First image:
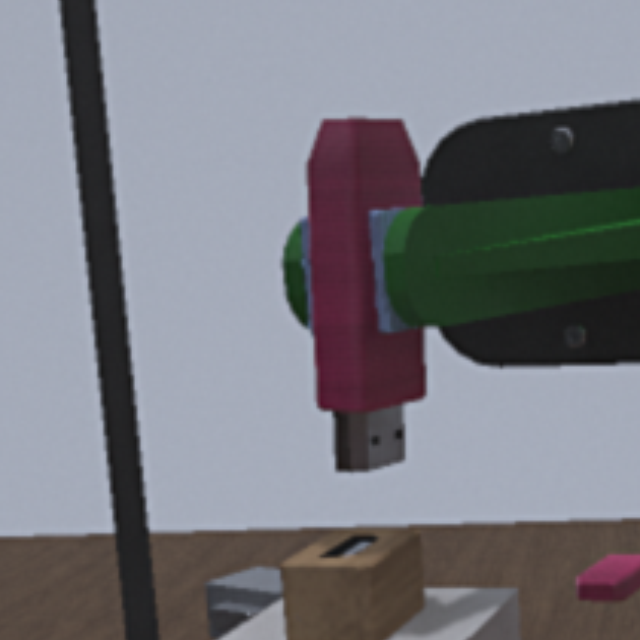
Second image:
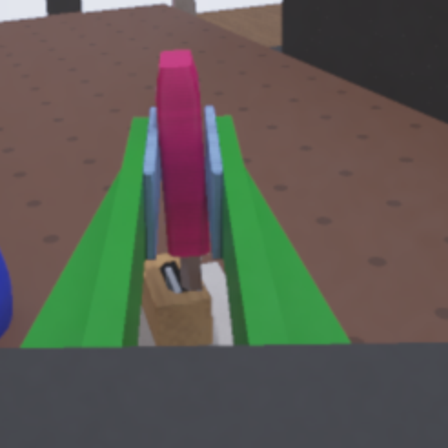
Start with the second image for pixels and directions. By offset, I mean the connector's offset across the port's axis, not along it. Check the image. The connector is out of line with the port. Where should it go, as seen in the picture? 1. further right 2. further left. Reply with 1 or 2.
2
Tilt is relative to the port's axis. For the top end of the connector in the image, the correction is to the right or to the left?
right
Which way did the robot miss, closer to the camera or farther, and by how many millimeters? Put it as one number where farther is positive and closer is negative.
-13.8 mm
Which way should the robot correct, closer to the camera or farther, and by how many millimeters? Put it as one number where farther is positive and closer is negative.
+13.8 mm
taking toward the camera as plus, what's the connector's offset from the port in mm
+13.8 mm
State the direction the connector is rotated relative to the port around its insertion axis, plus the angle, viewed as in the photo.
clockwise, 14°
